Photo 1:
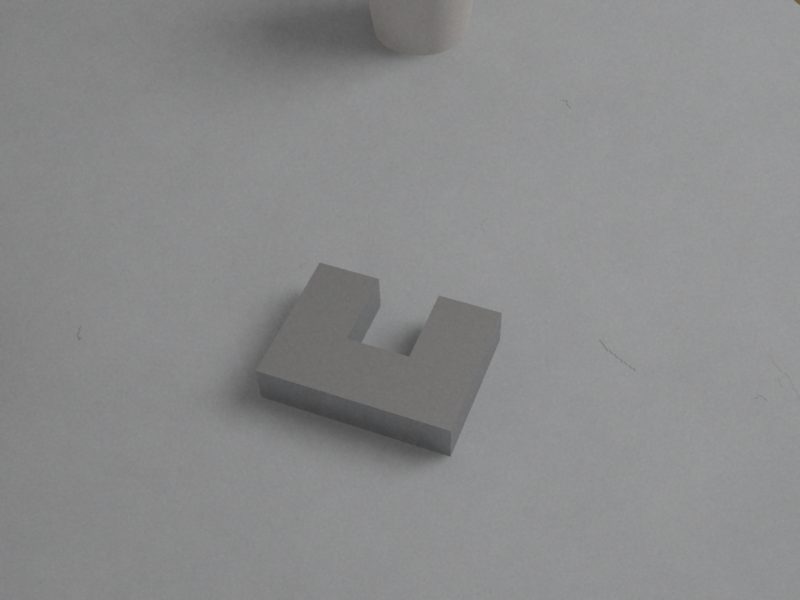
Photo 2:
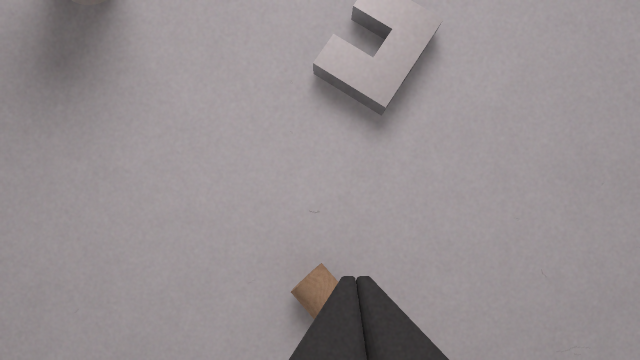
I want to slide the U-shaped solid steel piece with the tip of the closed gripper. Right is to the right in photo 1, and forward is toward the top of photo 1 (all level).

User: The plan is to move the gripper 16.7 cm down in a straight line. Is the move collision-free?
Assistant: No
